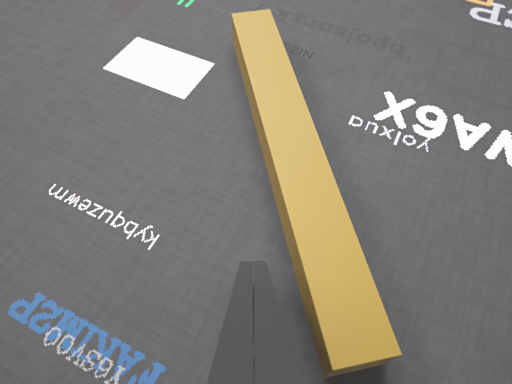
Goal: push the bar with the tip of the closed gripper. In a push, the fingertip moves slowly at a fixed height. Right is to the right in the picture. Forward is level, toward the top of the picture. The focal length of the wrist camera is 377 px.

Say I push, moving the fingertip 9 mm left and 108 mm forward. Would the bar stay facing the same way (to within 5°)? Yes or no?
Yes

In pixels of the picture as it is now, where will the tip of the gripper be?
(237, 64)
